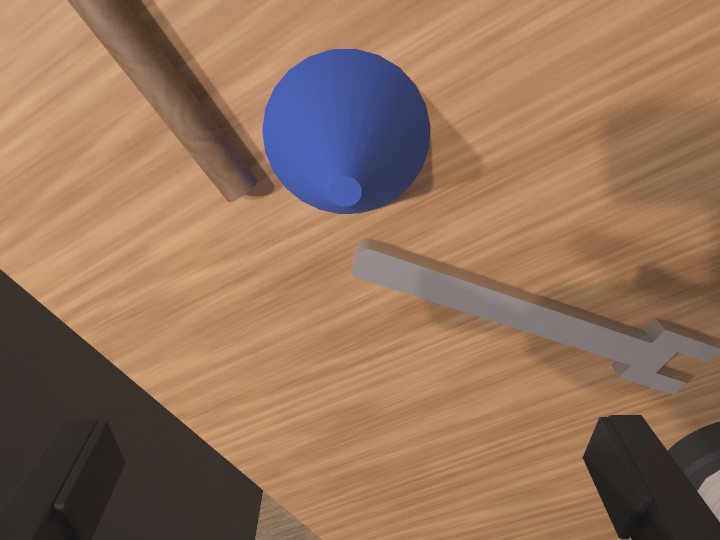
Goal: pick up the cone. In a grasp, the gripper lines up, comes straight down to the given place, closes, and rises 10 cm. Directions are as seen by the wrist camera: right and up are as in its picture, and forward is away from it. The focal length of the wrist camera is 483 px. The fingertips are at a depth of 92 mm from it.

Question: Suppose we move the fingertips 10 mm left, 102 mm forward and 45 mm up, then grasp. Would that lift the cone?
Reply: No.

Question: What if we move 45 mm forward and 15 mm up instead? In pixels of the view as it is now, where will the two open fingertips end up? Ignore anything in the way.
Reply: [197, 333] and [515, 331]
